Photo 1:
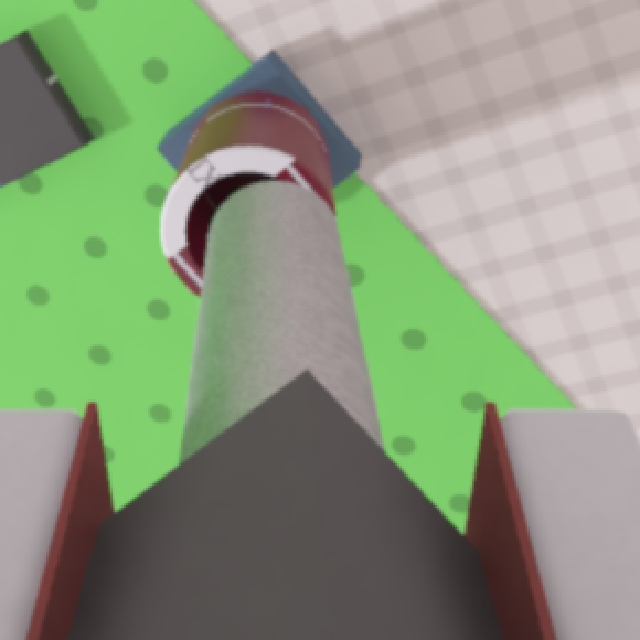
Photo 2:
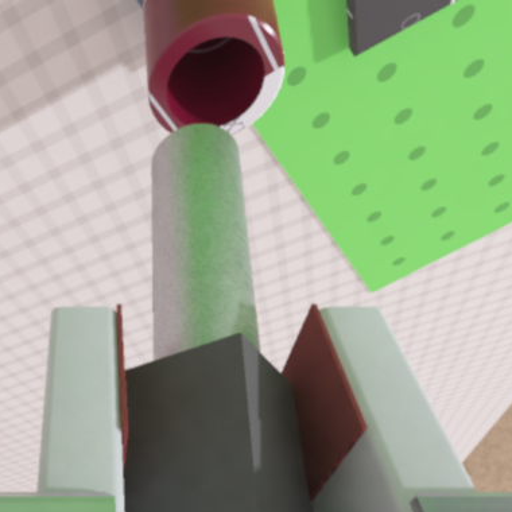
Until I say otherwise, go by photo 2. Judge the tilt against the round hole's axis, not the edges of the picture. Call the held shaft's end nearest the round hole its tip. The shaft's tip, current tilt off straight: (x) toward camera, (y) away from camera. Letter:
y

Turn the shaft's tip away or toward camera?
toward

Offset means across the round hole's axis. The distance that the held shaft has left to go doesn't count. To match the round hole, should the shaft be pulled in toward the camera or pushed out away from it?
Pulled in

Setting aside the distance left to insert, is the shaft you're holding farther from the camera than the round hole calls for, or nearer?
Farther

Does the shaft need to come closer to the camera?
Yes.

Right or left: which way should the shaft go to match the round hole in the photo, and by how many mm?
Right, 5.0 mm

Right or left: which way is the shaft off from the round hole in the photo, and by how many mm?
Left, 5.0 mm

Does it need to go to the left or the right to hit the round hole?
right
